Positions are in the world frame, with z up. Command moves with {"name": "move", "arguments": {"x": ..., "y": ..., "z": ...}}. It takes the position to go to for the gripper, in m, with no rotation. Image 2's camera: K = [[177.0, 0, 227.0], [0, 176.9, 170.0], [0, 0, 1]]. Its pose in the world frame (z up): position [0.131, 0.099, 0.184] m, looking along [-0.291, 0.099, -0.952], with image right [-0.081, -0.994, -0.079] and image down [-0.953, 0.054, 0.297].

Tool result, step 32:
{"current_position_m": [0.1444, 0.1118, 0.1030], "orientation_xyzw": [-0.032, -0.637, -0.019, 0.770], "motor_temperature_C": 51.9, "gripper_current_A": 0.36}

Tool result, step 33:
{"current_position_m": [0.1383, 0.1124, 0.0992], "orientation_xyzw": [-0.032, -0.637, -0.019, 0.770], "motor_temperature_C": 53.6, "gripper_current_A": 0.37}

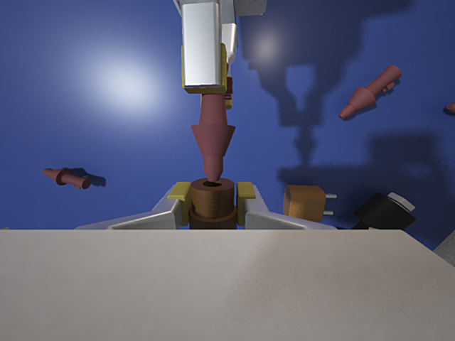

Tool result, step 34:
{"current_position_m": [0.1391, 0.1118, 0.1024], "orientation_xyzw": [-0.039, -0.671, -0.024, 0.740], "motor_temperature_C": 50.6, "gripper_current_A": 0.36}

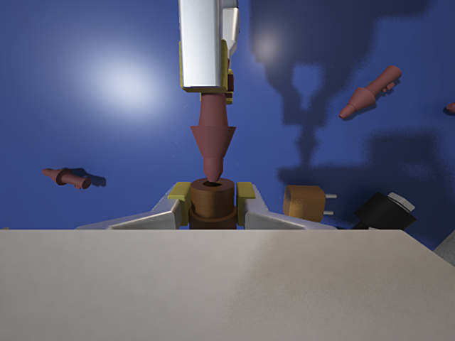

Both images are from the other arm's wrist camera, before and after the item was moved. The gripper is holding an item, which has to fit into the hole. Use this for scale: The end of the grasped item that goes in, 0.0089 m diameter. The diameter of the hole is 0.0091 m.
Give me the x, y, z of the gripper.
[0.1391, 0.1118, 0.1024]
